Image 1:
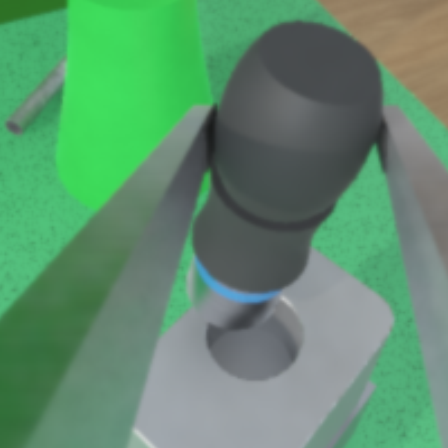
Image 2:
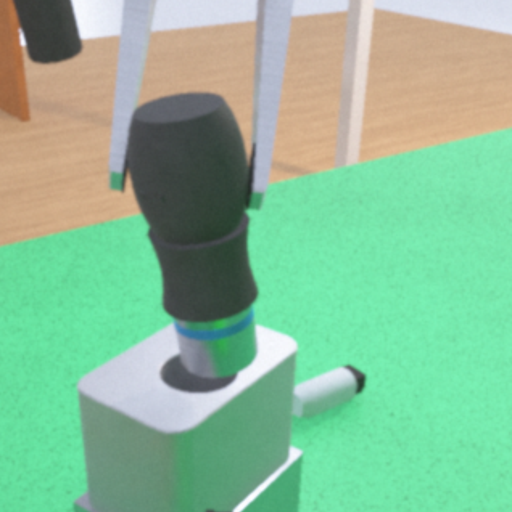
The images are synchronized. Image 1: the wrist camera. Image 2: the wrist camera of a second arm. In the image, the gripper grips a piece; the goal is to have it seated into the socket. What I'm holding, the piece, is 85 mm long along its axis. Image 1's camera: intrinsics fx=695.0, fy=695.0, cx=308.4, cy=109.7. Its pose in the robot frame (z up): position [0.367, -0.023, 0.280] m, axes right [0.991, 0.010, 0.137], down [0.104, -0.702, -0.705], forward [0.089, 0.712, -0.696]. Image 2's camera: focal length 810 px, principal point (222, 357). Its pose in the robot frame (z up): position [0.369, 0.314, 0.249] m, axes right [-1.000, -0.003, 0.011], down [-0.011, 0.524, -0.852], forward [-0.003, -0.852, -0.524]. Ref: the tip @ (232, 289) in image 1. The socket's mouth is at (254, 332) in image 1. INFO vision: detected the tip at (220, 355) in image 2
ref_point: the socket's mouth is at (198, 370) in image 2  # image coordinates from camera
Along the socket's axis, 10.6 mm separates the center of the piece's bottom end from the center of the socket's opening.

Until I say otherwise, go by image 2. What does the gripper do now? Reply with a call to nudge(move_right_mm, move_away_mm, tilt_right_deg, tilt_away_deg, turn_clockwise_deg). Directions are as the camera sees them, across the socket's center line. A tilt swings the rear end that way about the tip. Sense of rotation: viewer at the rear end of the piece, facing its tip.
nudge(-7.5, 7.1, 9, 2, 0)
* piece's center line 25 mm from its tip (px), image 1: (253, 236)
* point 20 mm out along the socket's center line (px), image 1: (261, 296)
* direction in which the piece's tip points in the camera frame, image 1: [-0.28, 0.71, 0.65]
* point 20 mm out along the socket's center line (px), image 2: (198, 321)
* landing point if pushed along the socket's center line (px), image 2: (219, 382)
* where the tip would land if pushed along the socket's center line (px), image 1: (230, 308)

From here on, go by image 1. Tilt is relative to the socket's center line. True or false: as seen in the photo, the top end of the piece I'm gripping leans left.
False
